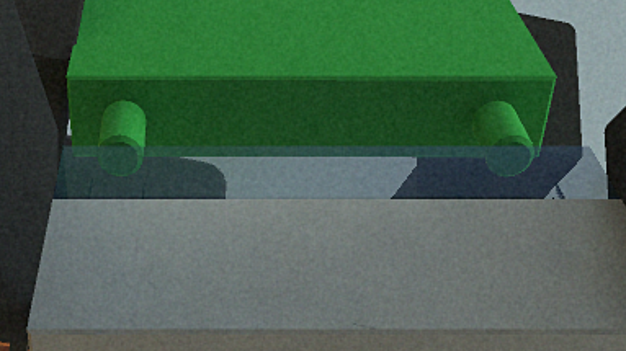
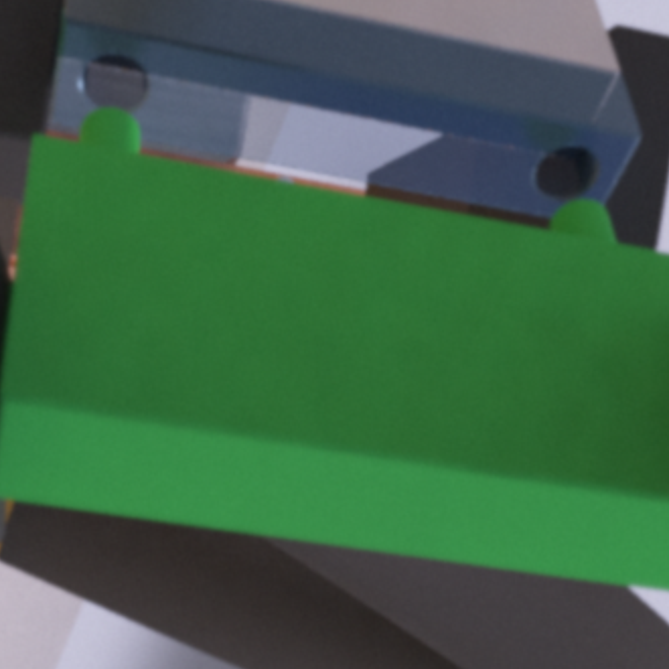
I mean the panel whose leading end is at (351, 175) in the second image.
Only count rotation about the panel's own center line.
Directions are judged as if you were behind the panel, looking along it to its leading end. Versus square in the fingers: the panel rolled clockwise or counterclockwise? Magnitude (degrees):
clockwise, 12°

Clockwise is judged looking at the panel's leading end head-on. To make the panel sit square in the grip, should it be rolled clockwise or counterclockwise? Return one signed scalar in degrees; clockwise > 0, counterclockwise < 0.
+12

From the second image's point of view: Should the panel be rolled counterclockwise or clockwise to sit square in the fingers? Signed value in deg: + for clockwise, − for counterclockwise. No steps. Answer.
-12

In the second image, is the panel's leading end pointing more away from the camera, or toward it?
away

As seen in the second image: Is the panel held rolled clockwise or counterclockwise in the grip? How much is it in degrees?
clockwise, 12°
